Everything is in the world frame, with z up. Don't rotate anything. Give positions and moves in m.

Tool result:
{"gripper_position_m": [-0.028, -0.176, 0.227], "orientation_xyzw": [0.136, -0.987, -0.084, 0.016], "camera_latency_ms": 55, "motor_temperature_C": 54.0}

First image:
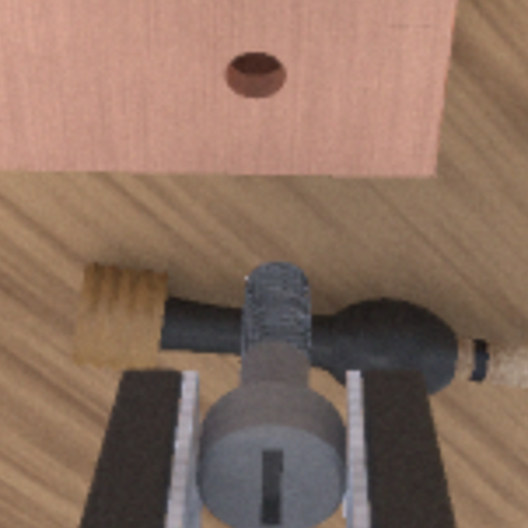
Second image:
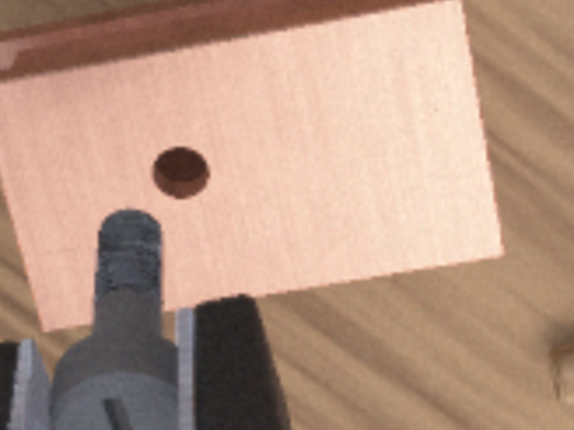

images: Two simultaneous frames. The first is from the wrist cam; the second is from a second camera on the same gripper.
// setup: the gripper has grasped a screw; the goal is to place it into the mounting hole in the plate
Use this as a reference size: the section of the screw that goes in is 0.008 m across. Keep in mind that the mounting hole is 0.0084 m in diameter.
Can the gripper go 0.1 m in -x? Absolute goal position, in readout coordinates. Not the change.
[-0.128, -0.176, 0.227]
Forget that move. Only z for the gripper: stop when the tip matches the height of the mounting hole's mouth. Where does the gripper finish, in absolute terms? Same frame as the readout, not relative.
[-0.028, -0.176, 0.197]
